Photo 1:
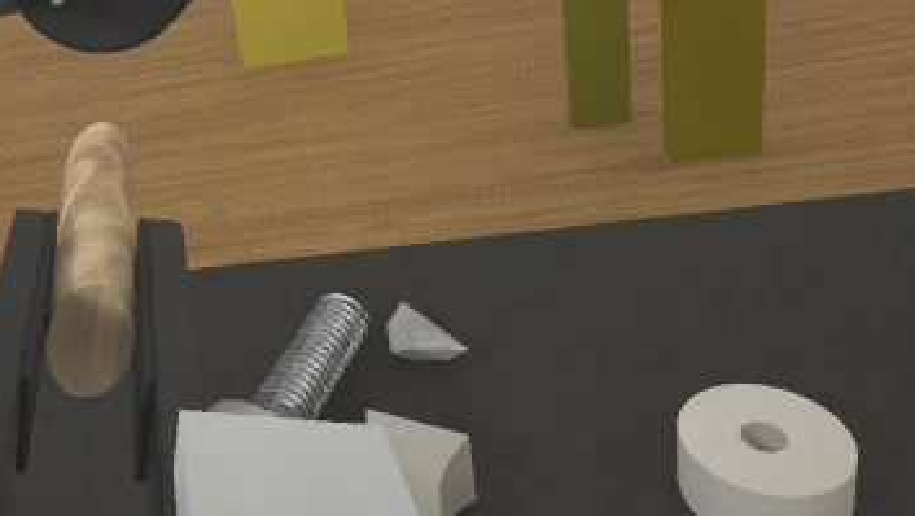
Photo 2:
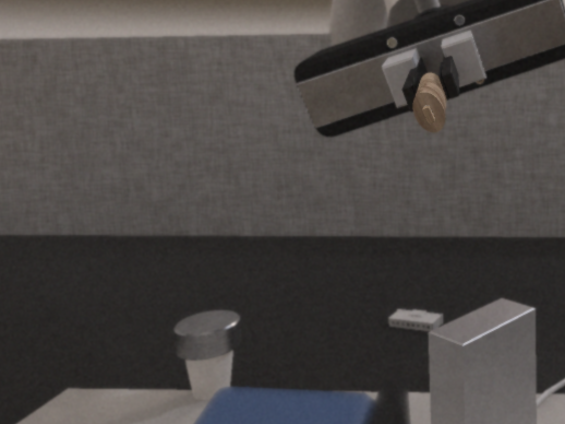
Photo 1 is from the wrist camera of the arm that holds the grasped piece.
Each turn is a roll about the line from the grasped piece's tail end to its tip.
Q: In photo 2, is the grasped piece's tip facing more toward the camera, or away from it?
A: toward
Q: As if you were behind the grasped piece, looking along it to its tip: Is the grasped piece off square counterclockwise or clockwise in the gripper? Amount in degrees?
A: 5° clockwise
